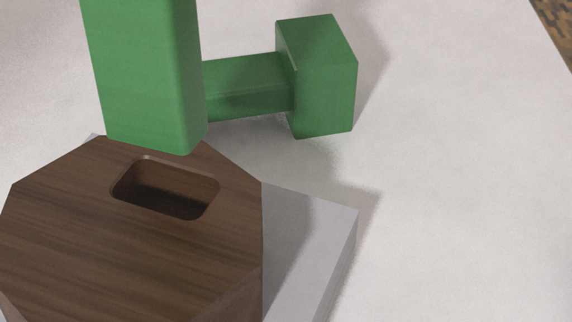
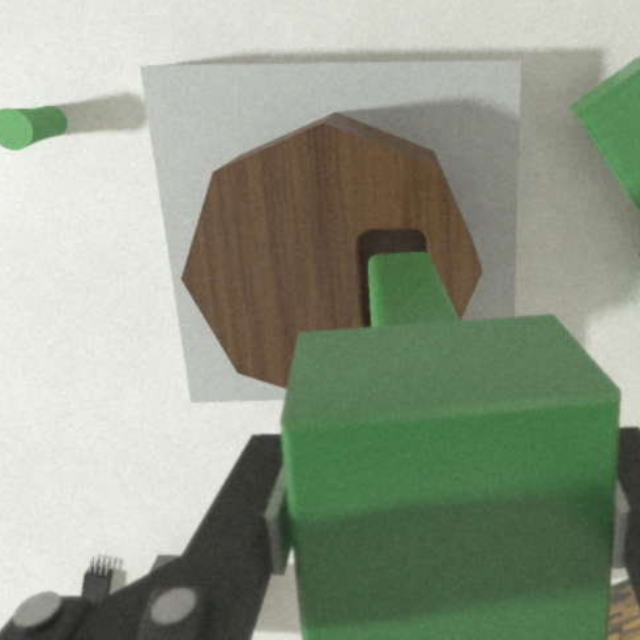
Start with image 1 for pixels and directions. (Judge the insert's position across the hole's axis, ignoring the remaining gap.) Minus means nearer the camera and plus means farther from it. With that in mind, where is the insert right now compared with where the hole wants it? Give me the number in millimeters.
+3.2 mm
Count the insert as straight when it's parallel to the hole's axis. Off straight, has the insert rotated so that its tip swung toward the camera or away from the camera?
Toward the camera
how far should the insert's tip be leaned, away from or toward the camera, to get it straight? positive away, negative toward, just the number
+6°
